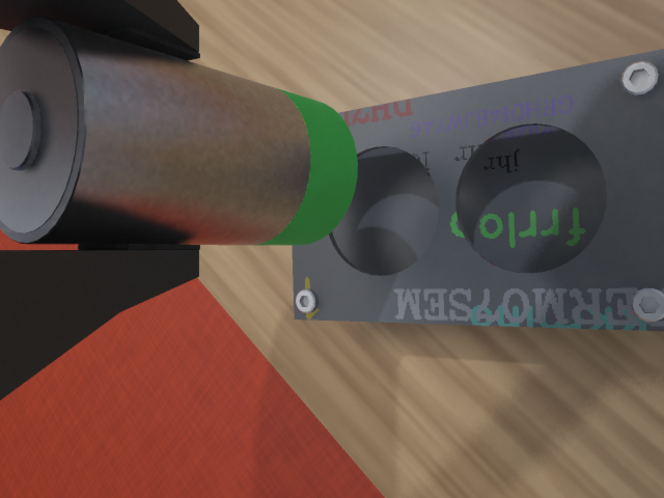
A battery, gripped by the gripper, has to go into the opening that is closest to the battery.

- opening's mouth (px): (378, 211)
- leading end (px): (299, 173)
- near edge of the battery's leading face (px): (357, 180)
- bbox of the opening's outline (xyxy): [325, 146, 438, 275]
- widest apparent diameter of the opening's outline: 129 px
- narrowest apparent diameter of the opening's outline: 112 px
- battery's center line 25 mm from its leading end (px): (214, 160)
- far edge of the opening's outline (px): (326, 203)
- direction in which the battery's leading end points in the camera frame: [0.61, 0.00, 0.80]
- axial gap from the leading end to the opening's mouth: 29.6 mm
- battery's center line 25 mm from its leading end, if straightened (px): (221, 159)
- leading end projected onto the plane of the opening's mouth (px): (366, 184)
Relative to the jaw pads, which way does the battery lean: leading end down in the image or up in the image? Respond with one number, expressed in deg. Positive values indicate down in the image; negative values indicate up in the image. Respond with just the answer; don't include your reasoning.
0.0
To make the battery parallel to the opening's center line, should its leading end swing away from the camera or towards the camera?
away
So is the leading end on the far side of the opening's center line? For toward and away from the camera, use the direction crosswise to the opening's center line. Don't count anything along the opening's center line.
yes
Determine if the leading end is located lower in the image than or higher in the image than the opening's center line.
higher
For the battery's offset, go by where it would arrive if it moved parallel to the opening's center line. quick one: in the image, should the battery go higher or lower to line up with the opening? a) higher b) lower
b
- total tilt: 4.2°
